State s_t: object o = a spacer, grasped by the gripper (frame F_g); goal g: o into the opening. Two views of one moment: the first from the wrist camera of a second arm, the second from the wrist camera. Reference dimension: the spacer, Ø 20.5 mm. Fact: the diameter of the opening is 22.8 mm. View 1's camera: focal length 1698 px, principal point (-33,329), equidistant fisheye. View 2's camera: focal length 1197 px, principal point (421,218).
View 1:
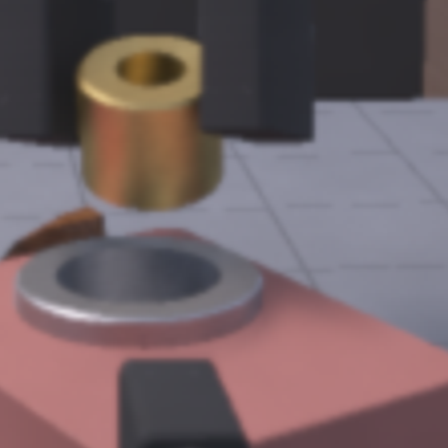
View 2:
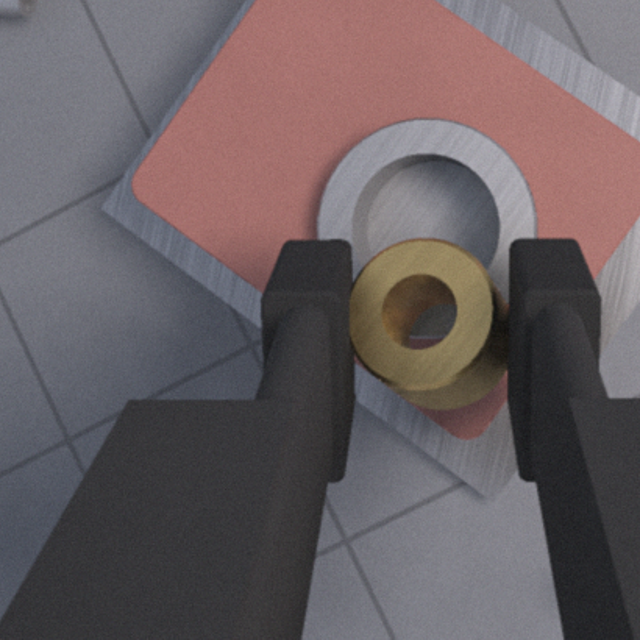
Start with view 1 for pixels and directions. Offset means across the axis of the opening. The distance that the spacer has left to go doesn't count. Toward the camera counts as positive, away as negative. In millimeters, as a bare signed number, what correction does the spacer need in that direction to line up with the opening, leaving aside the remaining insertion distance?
17

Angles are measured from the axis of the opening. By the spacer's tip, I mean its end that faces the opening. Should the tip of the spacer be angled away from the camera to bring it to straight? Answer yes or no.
no

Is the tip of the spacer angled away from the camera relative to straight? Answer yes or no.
yes

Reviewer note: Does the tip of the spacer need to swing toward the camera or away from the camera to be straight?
The tip needs to swing 16° toward the camera.

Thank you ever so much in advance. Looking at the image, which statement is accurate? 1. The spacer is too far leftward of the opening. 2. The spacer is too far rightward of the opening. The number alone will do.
2

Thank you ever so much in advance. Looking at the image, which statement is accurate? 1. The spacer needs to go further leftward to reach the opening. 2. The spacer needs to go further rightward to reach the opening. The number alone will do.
1

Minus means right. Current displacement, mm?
-2 mm
